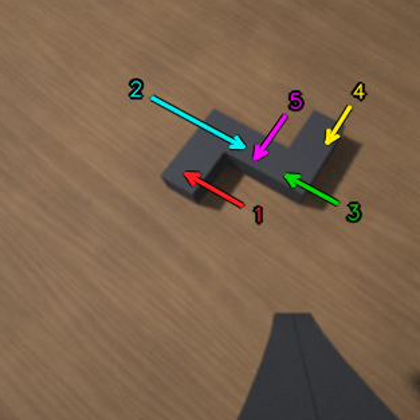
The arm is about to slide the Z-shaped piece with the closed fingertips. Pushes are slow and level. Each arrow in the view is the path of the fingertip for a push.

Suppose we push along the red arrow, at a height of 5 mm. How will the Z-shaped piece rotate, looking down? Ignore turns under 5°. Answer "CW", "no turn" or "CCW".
CW

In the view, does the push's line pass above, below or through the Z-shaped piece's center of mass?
Below it

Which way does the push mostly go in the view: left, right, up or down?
left

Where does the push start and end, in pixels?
From (241, 205) to (186, 174)
